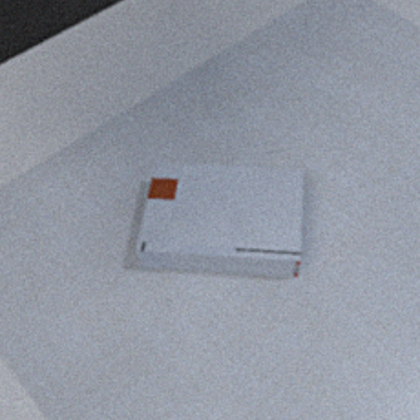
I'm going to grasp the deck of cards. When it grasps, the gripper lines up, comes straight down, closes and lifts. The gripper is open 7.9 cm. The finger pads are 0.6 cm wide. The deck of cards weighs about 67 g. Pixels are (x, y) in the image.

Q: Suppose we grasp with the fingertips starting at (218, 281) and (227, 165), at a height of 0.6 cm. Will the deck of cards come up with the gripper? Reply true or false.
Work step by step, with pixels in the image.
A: Way in: clear.
The fingers overlap it by 1.1 cm from their tips.
Width at the pads: 5.9 cm
Once gripped, the pads press on it head-on.
Weight: about 67 g
Center of mass: (224, 217), 0.2 cm horizontally from the middle of where it's gripped
The pads can hold that.
Answer: true
